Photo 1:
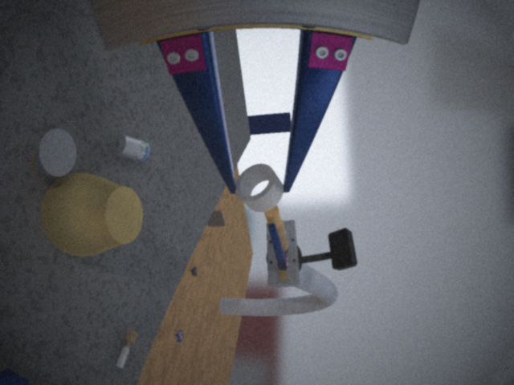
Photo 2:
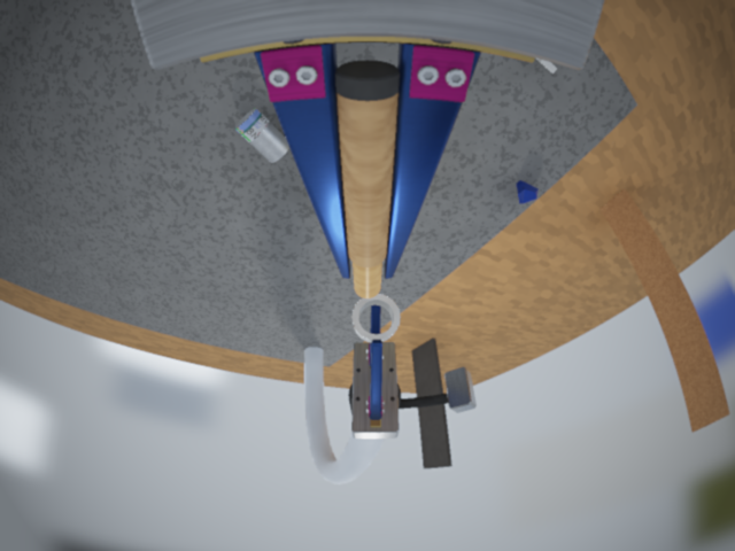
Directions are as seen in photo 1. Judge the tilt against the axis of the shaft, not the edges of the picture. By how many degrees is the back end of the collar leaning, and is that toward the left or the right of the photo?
15°, toward the left.
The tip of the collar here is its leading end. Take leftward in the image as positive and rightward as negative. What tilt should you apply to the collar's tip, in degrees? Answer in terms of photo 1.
15°
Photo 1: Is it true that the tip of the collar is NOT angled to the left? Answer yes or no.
yes
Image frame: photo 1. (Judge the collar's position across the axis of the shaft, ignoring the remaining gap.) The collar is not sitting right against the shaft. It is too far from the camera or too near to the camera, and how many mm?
Too near to the camera, by 6 mm.
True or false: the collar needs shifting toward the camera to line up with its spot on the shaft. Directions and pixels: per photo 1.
False
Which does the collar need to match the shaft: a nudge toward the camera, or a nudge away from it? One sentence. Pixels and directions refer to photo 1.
It needs a nudge away from the camera.
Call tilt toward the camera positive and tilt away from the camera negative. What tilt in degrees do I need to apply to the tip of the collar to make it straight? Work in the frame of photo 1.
-4°
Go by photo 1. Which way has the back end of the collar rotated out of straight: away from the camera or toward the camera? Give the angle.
Away from the camera, 4°
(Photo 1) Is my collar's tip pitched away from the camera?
No.
